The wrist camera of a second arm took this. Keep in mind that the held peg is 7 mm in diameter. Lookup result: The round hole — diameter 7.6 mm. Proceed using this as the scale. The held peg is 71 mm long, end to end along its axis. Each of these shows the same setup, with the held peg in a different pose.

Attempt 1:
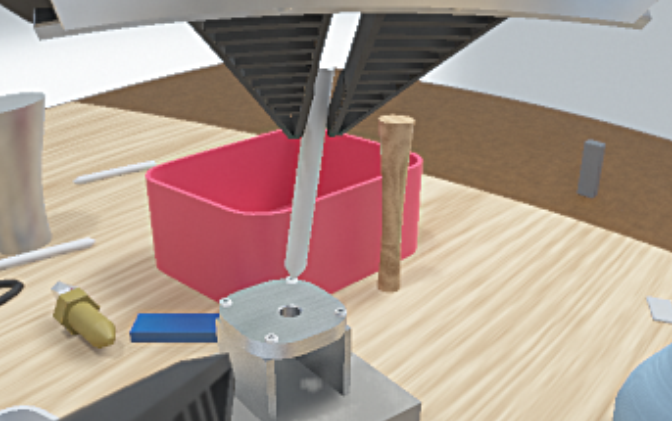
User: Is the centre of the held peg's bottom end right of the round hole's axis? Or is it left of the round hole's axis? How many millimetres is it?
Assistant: Right, 1.6 mm
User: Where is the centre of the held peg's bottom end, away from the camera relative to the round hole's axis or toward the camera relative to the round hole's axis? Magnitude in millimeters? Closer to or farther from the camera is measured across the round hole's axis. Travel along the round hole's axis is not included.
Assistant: Away, 3.3 mm
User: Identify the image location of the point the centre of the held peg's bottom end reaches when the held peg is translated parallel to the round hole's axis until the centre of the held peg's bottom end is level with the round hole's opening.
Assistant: (294, 306)
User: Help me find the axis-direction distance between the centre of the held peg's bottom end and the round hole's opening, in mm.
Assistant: 11.1 mm

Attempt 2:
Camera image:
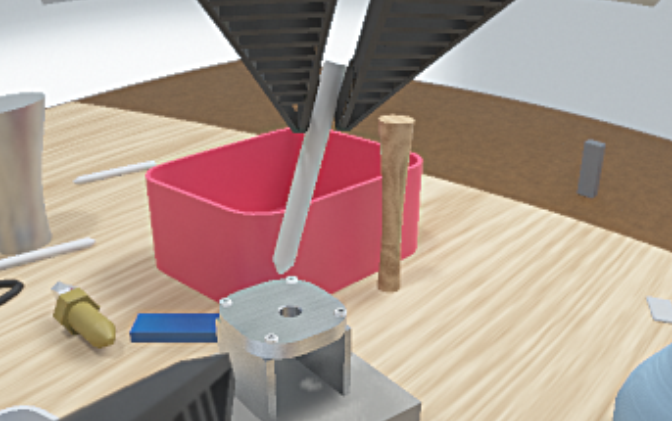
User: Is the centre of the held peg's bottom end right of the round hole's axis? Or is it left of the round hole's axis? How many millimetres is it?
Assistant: Left, 2.7 mm
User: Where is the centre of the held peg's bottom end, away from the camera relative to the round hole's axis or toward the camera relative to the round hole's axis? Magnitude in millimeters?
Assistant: Toward, 0.5 mm
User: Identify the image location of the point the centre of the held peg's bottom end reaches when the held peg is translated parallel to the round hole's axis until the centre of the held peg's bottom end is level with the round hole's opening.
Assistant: (281, 311)
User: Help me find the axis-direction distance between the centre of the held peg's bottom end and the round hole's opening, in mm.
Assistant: 14.9 mm

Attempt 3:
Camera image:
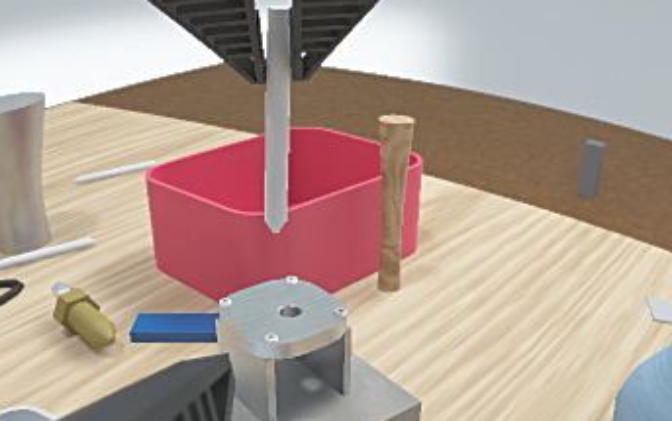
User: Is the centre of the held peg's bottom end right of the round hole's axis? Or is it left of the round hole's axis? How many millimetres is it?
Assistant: Left, 3.9 mm
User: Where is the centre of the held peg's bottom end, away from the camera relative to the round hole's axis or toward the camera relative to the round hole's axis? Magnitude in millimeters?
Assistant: Toward, 0.1 mm
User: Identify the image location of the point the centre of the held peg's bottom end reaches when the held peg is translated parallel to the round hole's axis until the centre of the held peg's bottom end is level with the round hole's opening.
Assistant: (278, 311)
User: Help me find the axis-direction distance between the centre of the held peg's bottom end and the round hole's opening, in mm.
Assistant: 29.5 mm

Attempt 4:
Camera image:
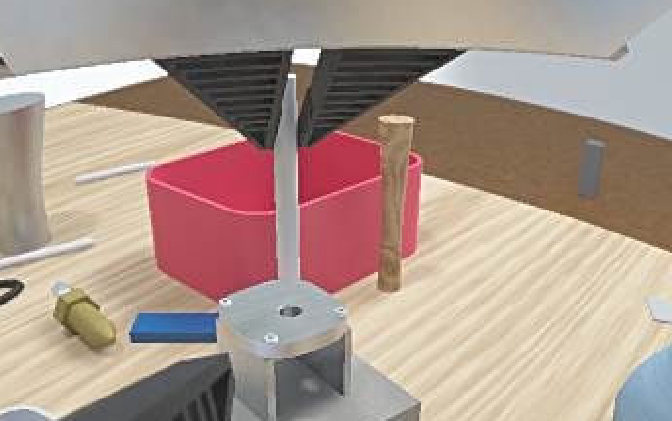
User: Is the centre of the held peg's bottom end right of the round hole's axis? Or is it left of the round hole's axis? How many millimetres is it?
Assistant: 0.0 mm
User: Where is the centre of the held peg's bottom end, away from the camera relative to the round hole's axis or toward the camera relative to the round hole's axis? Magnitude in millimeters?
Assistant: 0.0 mm
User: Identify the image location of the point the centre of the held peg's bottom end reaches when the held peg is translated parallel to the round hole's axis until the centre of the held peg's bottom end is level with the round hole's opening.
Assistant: (289, 310)
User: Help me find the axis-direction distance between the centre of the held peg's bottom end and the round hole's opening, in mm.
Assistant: 8.4 mm
